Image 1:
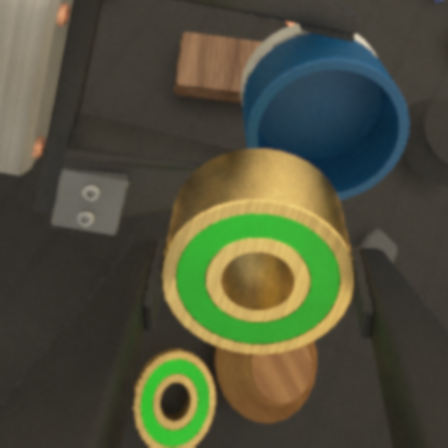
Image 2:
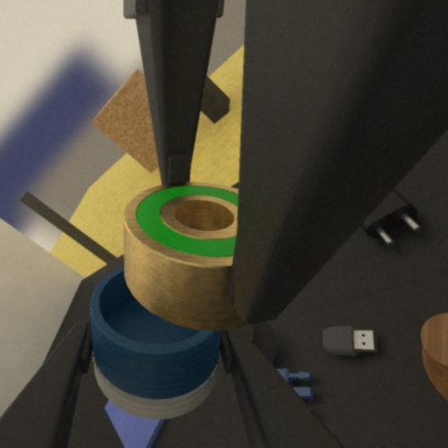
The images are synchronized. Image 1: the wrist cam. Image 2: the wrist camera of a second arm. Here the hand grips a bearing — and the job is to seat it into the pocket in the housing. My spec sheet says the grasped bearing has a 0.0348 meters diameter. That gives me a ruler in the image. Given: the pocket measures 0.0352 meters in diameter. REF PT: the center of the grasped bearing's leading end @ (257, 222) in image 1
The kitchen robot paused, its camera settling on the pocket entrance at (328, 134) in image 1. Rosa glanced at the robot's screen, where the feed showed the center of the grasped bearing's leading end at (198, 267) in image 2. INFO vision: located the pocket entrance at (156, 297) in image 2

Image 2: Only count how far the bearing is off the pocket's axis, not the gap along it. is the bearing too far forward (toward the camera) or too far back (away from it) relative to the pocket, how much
too far forward, 16.8 mm
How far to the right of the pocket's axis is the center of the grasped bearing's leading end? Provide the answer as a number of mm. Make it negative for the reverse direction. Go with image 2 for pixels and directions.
+10.9
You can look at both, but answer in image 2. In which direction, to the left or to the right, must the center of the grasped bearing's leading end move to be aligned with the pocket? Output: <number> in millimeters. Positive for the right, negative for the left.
-10.9
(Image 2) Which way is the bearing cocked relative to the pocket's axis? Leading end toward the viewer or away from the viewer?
away
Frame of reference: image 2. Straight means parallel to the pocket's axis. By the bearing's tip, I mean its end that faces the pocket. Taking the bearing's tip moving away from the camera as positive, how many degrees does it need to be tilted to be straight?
-5°
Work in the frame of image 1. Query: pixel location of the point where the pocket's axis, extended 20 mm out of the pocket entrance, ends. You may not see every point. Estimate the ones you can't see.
(349, 190)
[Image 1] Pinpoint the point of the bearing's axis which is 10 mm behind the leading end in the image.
(257, 261)
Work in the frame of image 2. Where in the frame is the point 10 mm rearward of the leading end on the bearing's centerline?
(201, 231)
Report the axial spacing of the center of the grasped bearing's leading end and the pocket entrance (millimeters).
22.7
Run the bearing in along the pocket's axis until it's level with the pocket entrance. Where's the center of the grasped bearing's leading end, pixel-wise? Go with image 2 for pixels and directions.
(194, 344)
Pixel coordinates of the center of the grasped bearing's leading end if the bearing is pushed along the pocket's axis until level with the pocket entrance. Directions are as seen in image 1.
(248, 153)
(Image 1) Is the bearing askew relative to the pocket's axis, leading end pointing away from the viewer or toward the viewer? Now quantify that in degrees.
2° away
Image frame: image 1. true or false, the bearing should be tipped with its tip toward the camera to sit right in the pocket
true
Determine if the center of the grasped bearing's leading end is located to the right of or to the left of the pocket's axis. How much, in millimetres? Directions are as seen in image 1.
20.0 mm left
